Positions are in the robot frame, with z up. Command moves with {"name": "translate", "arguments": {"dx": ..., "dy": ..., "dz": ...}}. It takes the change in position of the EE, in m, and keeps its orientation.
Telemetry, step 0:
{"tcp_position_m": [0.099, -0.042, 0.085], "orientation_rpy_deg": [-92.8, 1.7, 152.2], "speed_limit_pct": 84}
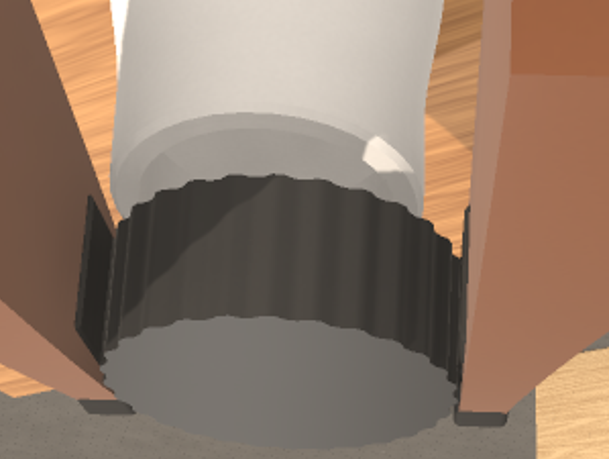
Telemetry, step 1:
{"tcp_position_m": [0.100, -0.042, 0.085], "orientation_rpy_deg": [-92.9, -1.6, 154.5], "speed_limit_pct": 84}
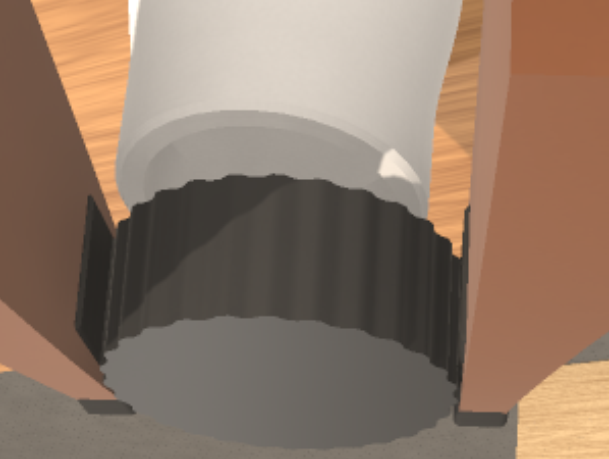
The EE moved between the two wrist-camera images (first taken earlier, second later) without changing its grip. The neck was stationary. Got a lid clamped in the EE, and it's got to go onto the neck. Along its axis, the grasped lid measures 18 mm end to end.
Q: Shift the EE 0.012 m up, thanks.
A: {"name": "translate", "arguments": {"dx": 0.000, "dy": 0.000, "dz": 0.012}}

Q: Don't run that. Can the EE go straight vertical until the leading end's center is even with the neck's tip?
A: {"name": "translate", "arguments": {"dx": 0.000, "dy": 0.000, "dz": -0.008}}
